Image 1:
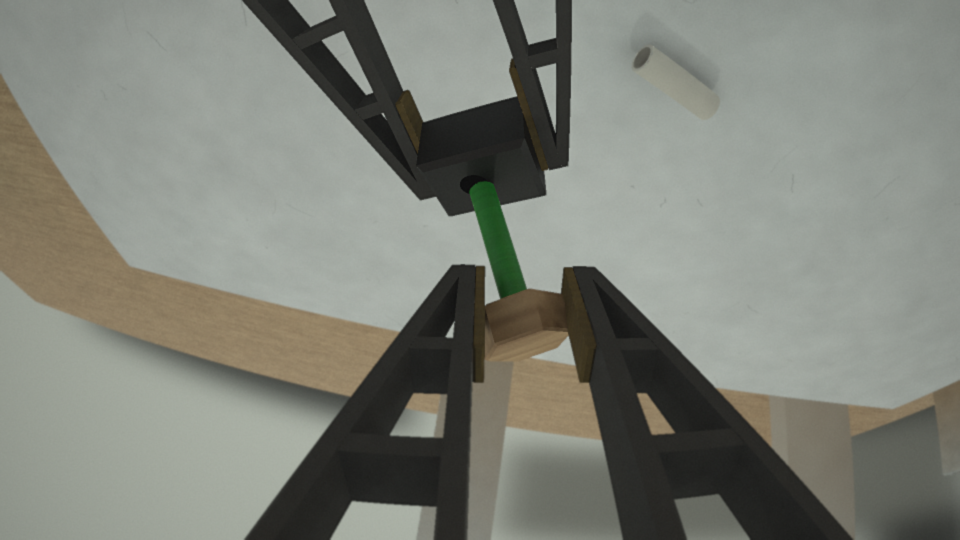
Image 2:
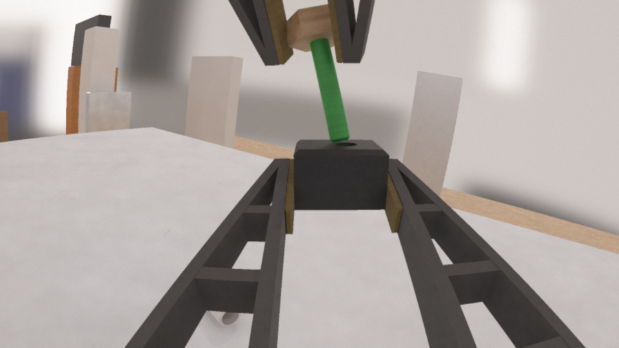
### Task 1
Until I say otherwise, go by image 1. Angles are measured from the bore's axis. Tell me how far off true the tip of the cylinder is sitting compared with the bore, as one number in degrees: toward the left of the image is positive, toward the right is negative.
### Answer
15°
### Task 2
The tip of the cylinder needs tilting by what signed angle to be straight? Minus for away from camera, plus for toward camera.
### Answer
-6°
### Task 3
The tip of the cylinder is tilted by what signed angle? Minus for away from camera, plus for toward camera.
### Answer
+6°
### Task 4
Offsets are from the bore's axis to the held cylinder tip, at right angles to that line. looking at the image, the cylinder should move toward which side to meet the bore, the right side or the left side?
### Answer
the left side
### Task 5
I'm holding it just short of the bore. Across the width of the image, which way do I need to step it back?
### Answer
To the left.
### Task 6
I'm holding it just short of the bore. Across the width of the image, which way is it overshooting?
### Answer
To the right.
